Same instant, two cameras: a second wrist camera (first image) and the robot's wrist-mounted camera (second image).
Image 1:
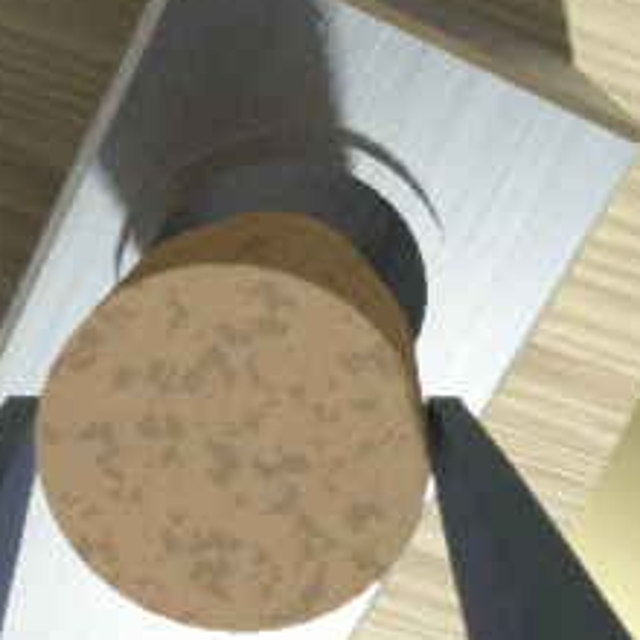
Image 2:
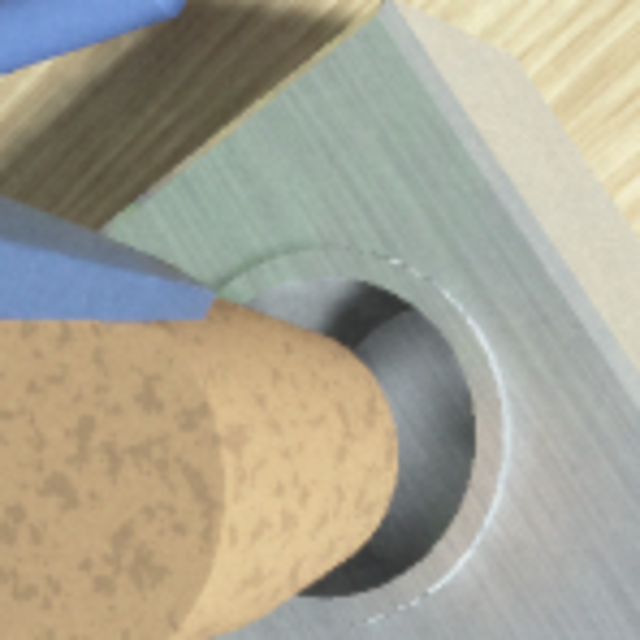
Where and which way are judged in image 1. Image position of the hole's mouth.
[284, 297]
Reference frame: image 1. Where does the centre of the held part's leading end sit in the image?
[271, 318]
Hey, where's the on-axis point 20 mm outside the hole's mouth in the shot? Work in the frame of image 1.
[291, 363]
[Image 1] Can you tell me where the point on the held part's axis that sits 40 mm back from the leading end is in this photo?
[229, 455]
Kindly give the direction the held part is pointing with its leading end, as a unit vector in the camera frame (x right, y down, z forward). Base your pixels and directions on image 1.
[0.13, -0.27, 0.95]
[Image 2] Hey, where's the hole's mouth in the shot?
[319, 437]
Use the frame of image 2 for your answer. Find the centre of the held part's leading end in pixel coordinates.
[286, 451]
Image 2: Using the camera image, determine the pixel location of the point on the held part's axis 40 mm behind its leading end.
[57, 481]
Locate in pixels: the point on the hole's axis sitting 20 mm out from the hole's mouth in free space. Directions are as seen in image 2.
[237, 435]
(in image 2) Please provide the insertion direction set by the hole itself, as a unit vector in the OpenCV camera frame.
[0.56, -0.02, 0.83]
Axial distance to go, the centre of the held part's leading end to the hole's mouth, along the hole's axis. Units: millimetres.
6.5 mm
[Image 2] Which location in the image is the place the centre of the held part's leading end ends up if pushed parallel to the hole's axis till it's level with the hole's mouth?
[311, 451]
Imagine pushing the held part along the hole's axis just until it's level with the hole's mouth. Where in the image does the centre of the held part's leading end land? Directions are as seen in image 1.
[270, 298]
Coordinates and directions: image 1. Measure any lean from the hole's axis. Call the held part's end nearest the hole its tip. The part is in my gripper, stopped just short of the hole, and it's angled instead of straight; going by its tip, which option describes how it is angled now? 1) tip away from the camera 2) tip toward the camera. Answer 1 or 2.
1
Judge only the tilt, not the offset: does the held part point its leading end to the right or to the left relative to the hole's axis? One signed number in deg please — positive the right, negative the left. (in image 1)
7
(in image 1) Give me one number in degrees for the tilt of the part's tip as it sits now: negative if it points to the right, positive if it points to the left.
-7°
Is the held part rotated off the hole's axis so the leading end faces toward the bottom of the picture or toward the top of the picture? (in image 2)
up
